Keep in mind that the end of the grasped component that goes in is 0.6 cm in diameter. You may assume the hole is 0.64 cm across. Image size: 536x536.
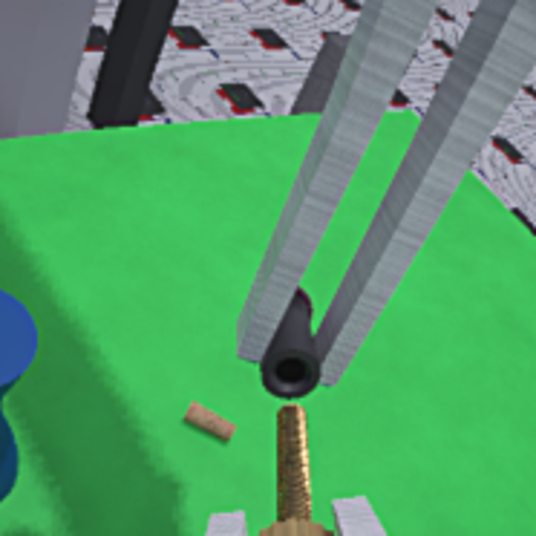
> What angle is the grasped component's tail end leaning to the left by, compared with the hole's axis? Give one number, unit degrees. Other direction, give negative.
4
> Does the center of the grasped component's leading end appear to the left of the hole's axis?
yes
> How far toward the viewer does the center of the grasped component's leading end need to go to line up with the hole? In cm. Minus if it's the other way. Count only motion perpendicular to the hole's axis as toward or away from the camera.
0.35
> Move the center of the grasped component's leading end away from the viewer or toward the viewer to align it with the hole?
toward
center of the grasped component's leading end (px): [291, 414]
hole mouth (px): [291, 375]
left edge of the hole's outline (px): [275, 377]
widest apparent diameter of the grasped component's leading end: 29 px
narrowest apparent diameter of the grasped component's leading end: 23 px
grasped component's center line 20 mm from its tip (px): [293, 482]
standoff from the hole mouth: 0.87 cm
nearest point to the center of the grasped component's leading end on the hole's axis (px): [294, 399]
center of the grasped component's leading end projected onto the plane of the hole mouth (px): [287, 389]
